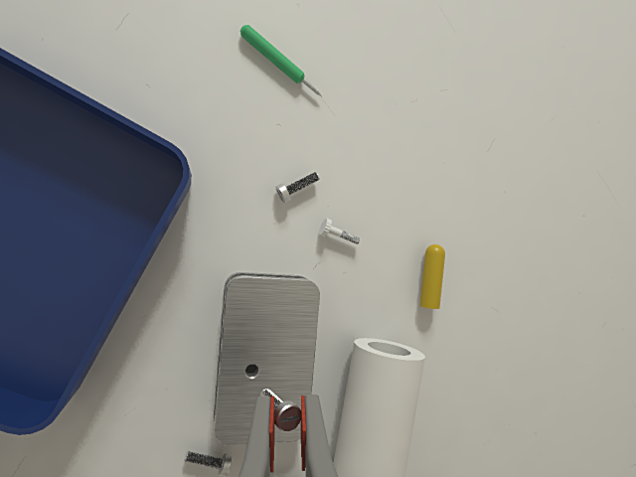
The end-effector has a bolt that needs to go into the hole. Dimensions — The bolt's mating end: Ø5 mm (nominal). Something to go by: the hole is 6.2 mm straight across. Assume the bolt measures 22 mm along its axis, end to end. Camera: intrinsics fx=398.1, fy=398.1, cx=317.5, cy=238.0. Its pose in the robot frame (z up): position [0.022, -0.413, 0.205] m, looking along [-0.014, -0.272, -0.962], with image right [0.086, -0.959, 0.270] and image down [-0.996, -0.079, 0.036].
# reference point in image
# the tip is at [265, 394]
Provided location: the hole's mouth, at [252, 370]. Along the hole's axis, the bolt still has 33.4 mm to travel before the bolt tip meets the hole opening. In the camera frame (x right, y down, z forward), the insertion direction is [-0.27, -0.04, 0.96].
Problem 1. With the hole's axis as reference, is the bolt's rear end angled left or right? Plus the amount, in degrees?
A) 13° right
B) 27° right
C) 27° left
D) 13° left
A

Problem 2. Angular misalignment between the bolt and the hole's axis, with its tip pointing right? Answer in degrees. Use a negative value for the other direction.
-13

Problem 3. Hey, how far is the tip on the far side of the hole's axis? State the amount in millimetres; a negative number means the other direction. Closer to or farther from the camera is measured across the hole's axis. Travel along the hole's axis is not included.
-2

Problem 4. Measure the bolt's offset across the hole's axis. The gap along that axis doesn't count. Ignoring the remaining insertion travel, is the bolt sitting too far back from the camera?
No.

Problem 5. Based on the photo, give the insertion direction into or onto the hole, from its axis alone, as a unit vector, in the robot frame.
[0.00, 0.00, -1.00]

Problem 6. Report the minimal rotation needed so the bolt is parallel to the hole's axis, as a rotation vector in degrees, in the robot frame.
[-14, -1, 0]

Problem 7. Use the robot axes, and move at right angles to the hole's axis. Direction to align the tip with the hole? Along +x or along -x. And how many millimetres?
-x, 3 mm

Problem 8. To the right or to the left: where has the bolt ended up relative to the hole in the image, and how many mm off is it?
To the right, 2 mm

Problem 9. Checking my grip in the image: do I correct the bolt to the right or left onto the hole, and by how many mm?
Left, 2 mm
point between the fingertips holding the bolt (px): [287, 415]
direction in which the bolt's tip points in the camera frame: [-0.49, -0.03, 0.87]
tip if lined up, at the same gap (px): [261, 401]
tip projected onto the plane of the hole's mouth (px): [255, 365]
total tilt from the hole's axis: 14°
